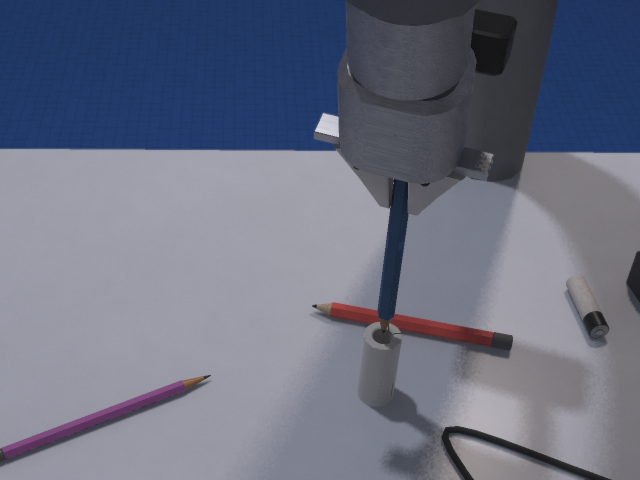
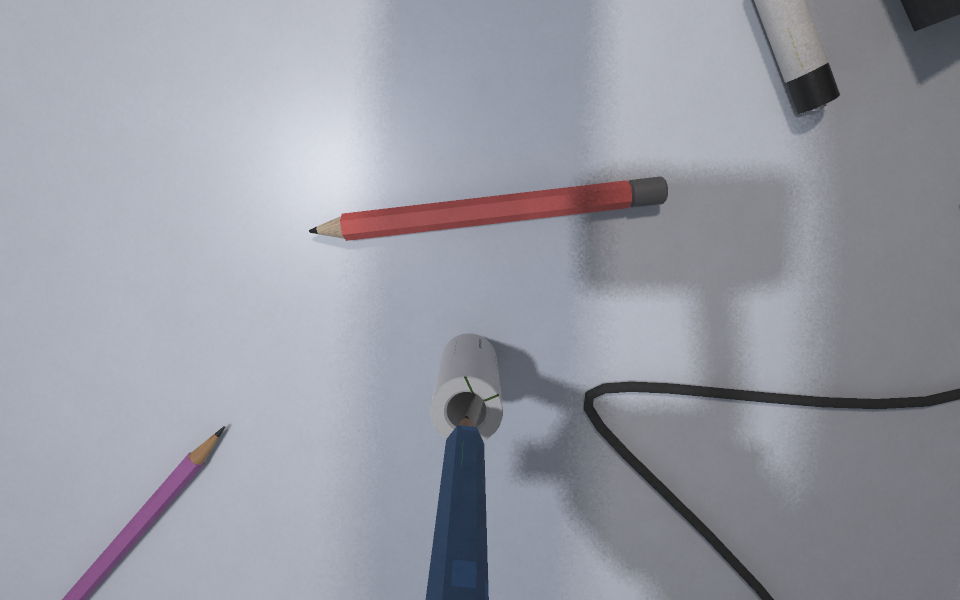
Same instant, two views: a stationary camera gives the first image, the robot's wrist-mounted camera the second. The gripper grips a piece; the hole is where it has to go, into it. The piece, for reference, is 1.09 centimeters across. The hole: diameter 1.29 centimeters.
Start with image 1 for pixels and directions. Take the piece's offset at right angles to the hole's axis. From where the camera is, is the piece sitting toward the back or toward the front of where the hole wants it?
front
